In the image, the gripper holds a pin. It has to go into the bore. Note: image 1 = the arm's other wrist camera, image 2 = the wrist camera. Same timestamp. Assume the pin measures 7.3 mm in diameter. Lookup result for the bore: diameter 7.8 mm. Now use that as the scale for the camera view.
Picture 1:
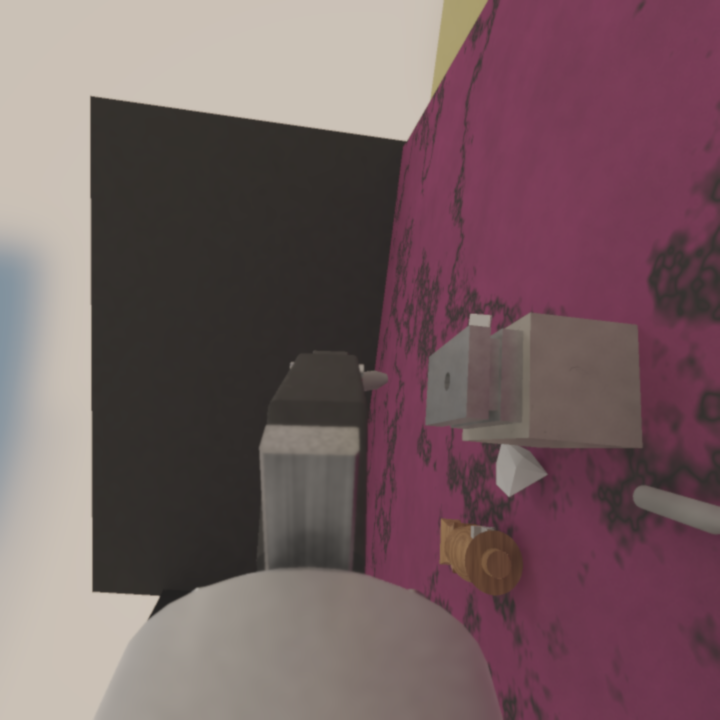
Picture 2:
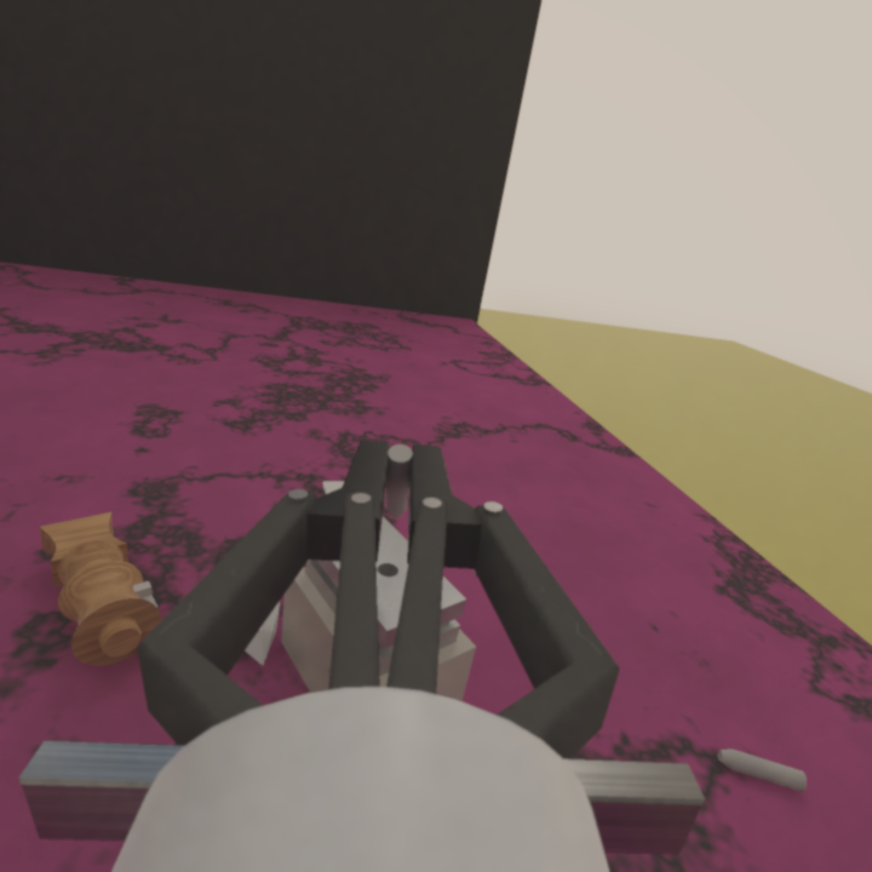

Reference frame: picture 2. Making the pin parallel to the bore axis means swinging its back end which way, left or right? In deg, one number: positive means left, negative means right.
-3

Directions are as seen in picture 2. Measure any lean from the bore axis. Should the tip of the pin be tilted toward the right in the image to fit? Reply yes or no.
no
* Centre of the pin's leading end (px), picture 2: x=395, y=513
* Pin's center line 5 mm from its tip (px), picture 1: x=374, y=380
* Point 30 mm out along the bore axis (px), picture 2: x=399, y=499
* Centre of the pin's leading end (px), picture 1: x=385, y=378
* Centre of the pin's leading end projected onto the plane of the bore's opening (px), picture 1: x=447, y=384
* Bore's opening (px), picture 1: x=447, y=381

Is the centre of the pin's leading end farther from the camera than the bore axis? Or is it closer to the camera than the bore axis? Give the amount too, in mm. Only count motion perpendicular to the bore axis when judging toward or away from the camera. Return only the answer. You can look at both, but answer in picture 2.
1.9 mm closer

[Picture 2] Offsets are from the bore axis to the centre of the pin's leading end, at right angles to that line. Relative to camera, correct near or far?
Far
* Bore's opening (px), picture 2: x=388, y=569
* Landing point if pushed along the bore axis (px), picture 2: x=386, y=572
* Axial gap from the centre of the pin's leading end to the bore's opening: 25.2 mm

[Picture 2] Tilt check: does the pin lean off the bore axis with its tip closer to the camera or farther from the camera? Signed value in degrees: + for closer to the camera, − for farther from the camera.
-21

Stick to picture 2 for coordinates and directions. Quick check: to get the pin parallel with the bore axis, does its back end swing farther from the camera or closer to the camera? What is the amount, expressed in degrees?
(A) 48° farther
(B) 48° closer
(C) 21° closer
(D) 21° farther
D
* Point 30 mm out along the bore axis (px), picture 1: x=373, y=374
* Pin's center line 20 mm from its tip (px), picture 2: x=398, y=475
